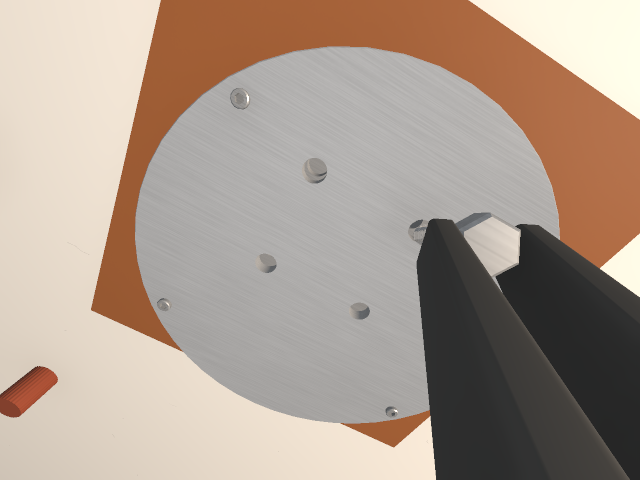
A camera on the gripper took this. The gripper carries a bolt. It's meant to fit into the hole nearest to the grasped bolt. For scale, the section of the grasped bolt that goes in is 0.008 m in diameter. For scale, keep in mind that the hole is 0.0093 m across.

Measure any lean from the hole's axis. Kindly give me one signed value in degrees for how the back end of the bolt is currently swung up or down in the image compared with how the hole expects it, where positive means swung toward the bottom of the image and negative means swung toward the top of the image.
-19°
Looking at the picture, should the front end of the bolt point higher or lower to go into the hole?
higher
